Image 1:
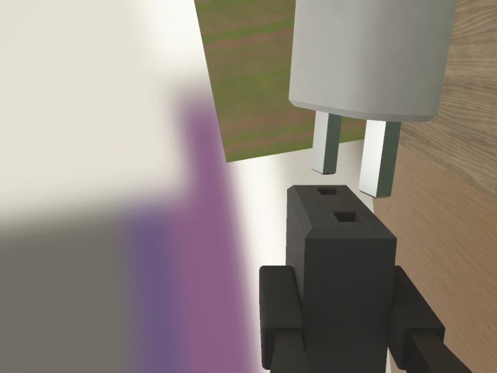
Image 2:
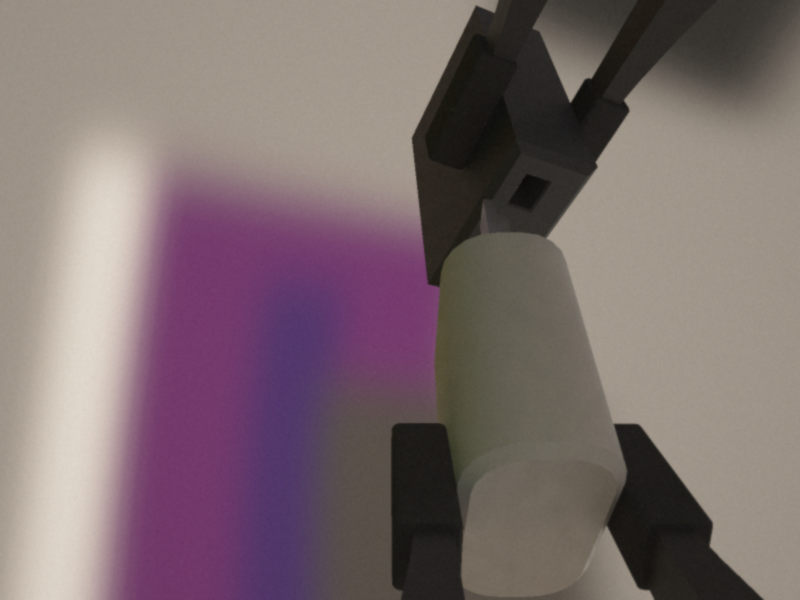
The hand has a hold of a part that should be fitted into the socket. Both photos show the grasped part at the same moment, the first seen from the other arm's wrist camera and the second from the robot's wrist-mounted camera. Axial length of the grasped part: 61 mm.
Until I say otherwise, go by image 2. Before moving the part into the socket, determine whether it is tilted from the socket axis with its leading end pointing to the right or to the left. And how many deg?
1 degree right

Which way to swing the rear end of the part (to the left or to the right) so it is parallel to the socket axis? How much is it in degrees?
1 degree right

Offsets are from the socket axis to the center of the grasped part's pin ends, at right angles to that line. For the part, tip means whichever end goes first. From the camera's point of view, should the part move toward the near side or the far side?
Toward the near side.

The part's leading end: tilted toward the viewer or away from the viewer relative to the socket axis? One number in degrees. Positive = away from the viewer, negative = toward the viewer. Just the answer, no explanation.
3

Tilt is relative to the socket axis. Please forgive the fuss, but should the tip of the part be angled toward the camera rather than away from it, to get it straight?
Yes

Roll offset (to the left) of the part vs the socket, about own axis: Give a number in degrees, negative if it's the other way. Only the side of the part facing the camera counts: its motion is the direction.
21

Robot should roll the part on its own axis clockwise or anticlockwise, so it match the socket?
clockwise
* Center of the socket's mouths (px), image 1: [337, 202]
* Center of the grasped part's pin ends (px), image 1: [346, 182]
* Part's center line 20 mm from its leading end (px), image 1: [355, 100]
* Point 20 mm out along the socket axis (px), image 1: [341, 118]
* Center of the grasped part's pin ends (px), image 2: [485, 255]
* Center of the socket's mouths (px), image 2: [501, 234]
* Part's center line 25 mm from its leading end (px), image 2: [500, 345]
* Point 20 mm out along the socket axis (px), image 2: [518, 303]
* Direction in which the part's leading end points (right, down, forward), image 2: [-0.01, -0.68, 0.73]
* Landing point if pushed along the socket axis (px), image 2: [483, 242]
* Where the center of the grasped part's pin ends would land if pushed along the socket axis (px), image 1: [345, 198]

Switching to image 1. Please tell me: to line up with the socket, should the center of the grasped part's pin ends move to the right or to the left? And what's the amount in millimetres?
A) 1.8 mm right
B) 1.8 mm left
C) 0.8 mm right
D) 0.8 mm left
B

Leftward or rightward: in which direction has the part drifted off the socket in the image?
Rightward
